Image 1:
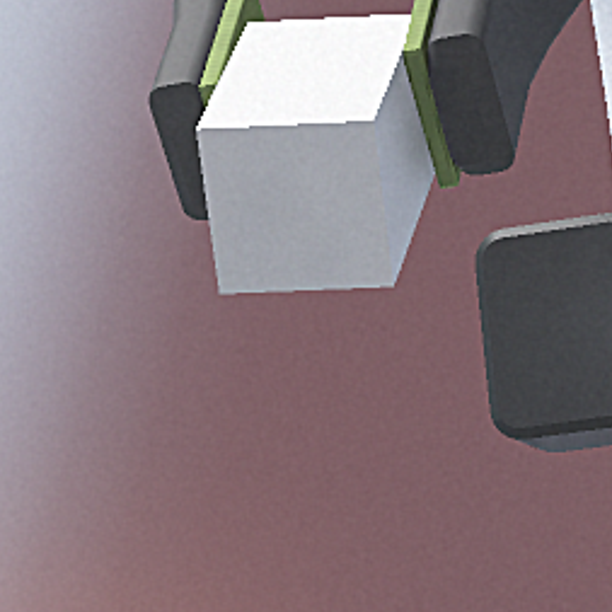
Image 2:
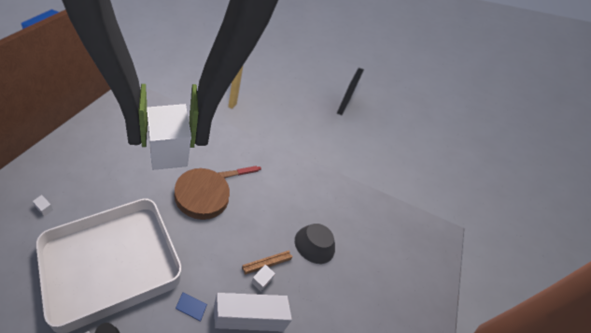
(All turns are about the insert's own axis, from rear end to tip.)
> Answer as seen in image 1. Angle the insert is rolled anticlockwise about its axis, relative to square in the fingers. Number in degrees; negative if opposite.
-7
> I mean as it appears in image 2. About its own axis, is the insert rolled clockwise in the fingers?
no
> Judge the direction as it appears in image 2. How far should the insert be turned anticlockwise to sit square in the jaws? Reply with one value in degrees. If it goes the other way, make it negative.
-7
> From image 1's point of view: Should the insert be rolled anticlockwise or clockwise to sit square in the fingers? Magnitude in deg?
anticlockwise, 7°
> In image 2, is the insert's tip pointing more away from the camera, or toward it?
away
